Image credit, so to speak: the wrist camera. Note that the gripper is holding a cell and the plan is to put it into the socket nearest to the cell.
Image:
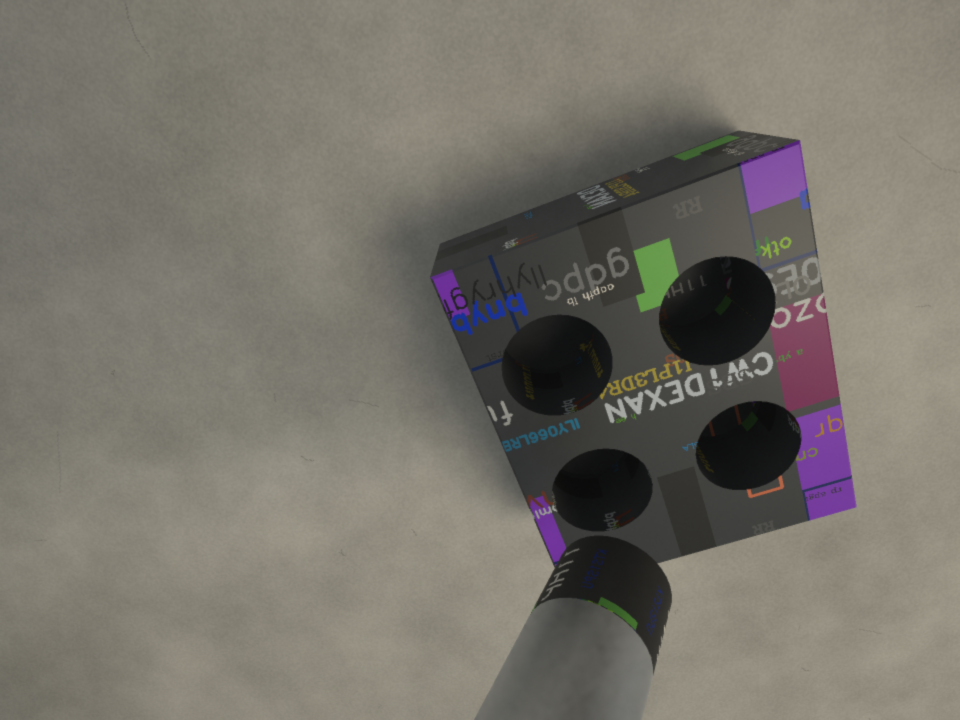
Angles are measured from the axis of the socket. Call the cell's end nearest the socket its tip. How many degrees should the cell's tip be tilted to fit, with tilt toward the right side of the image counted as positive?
-24°

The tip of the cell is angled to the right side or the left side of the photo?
It is angled to the right side.

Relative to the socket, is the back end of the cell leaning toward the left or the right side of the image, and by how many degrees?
Toward the left side, 24 degrees

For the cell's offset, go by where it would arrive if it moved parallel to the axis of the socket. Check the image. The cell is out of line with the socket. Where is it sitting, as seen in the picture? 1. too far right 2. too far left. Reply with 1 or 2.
2

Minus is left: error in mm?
-2.7 mm

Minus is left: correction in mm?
2.7 mm

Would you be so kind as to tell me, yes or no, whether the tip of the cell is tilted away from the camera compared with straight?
Yes

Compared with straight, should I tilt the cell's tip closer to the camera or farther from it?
Closer to the camera.
